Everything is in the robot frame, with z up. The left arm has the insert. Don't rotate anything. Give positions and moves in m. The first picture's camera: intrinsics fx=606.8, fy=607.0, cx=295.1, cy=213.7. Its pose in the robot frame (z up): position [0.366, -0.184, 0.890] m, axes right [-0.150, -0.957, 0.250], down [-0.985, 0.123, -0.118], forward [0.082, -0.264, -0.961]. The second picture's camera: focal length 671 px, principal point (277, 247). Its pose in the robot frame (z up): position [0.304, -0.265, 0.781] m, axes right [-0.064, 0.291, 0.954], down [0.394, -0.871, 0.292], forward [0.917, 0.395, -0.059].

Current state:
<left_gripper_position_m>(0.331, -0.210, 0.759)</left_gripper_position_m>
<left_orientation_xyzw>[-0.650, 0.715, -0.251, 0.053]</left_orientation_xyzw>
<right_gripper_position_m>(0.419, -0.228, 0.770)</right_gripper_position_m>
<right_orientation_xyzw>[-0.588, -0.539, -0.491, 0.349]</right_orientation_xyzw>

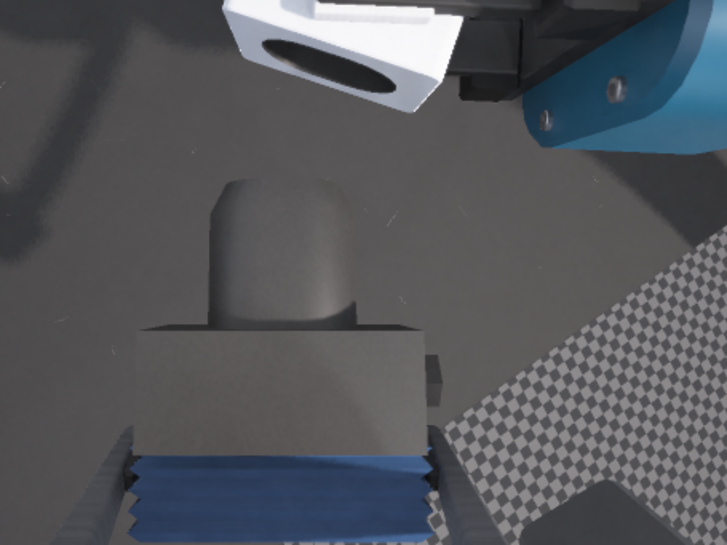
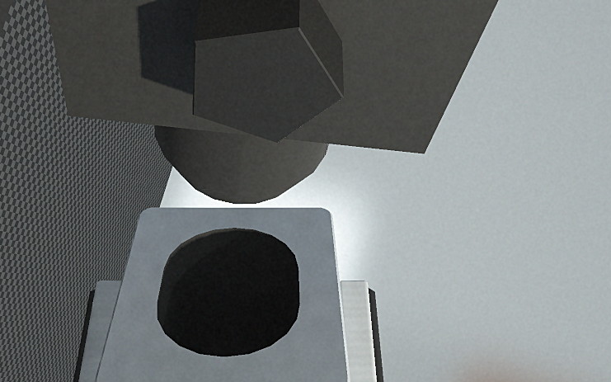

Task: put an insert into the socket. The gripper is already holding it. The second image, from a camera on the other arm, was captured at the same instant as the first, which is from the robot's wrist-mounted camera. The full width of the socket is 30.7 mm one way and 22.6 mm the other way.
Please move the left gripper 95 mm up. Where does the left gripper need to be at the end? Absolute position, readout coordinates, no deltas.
(0.331, -0.210, 0.854)
